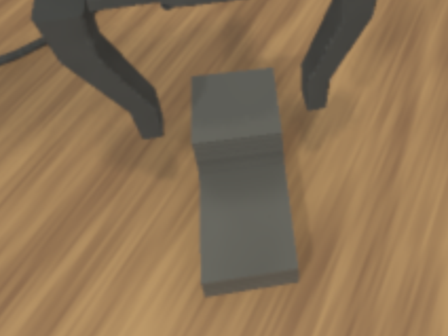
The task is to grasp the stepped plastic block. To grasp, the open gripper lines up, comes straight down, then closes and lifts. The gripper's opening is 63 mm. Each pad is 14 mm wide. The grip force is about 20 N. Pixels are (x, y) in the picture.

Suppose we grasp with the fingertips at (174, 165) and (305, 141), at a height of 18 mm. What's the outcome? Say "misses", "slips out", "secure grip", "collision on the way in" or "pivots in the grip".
secure grip
